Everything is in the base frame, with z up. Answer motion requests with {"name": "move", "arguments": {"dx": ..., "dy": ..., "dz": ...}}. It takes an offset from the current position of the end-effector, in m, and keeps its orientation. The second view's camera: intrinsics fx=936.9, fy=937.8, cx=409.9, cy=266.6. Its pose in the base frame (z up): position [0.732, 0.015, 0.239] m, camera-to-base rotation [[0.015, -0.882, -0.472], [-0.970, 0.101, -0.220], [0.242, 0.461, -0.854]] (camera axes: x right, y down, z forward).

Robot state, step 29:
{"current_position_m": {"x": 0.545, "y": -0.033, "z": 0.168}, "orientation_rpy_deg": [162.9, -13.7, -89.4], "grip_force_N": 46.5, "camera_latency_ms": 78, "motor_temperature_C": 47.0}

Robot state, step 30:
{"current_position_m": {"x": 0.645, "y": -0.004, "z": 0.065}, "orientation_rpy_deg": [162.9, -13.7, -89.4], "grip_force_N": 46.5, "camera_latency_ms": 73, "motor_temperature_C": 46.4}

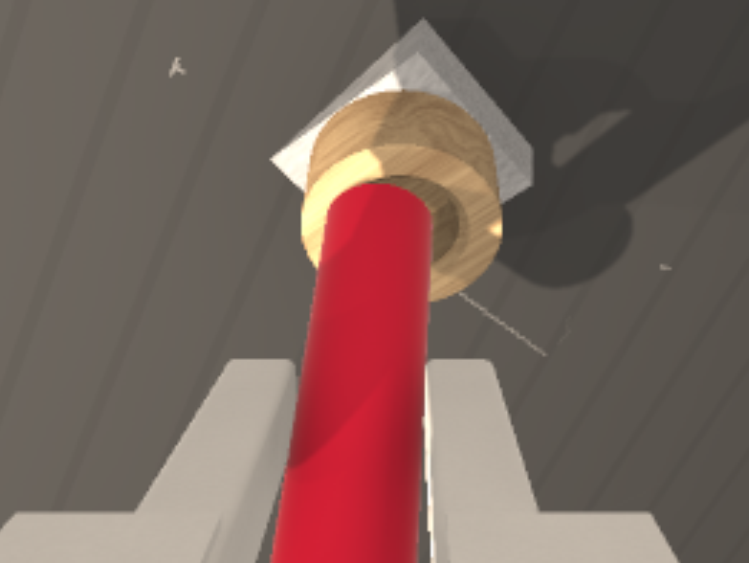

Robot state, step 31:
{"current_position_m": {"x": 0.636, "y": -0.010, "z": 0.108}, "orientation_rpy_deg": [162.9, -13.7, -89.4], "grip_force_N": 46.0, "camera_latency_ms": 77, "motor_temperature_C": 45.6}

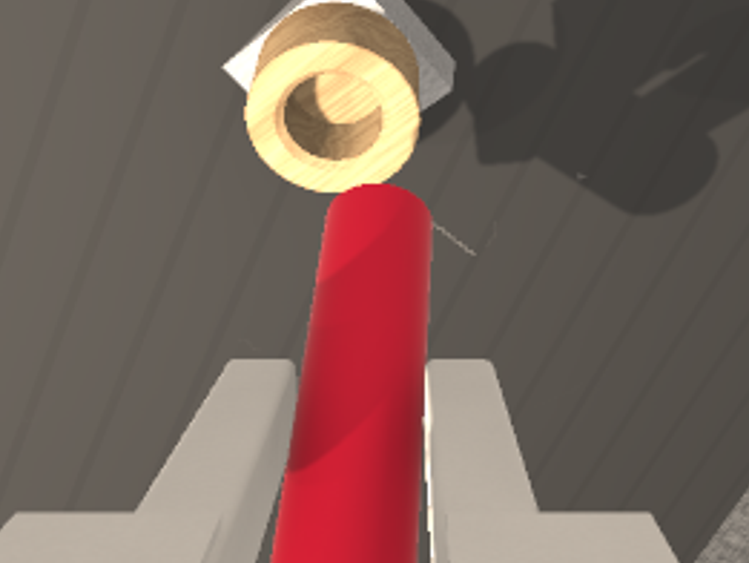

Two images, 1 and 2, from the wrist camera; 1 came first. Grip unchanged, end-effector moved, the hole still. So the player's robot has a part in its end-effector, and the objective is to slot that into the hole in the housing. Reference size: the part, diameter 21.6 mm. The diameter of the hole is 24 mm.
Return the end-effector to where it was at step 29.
{"name": "move", "arguments": {"dx": -0.091, "dy": -0.023, "dz": 0.060}}
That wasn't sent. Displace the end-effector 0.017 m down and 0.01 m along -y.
{"name": "move", "arguments": {"dx": 0.000, "dy": -0.010, "dz": -0.017}}
